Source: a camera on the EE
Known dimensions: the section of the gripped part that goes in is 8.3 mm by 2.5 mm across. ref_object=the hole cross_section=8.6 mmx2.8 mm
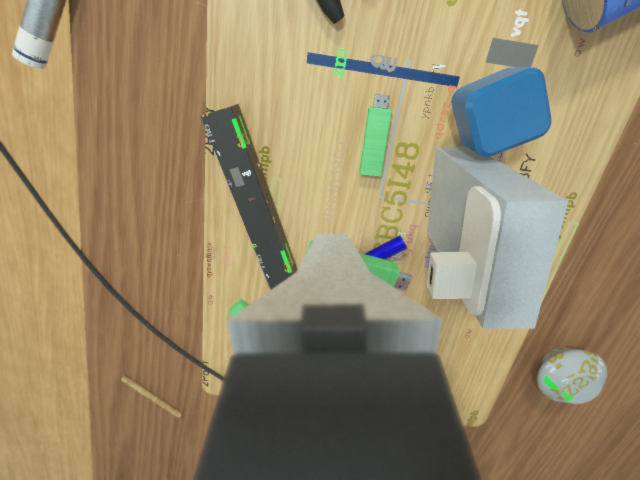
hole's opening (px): (431, 275)
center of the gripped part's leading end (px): (408, 283)
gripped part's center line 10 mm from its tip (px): (386, 277)
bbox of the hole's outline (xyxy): [429, 266, 432, 284]
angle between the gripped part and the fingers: 87°
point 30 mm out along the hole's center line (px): (360, 276)
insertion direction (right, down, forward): [1.00, -0.01, -0.03]
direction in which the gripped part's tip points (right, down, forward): [0.95, 0.25, 0.17]
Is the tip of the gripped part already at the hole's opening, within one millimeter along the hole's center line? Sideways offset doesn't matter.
no
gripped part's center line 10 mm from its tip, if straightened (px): (384, 283)
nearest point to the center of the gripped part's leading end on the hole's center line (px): (405, 275)
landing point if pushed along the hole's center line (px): (434, 283)
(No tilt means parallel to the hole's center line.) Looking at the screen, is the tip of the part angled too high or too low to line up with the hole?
Too low
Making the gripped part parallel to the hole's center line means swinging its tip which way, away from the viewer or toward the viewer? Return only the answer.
toward
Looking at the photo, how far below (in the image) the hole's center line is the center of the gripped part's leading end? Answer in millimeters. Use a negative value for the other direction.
3.2
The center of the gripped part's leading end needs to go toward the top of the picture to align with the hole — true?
yes
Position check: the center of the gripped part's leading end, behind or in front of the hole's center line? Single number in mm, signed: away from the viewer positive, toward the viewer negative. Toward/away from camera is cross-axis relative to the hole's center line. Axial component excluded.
-5.0
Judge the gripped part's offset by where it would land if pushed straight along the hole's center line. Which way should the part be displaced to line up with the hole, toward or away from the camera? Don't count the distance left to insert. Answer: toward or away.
away
